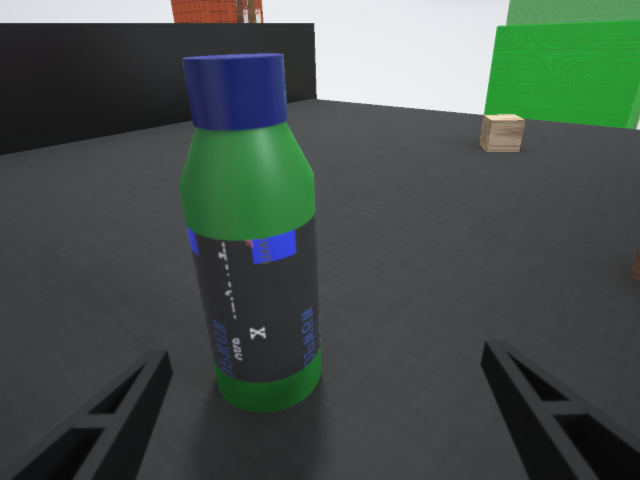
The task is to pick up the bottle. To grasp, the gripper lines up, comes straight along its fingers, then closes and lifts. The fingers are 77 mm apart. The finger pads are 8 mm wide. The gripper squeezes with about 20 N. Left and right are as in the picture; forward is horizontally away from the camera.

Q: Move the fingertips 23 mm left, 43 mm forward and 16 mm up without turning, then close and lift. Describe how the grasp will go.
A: It's held firmly, and lifts cleanly.

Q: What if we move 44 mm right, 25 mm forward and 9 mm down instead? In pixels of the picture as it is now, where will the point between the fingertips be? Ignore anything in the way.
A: (466, 319)
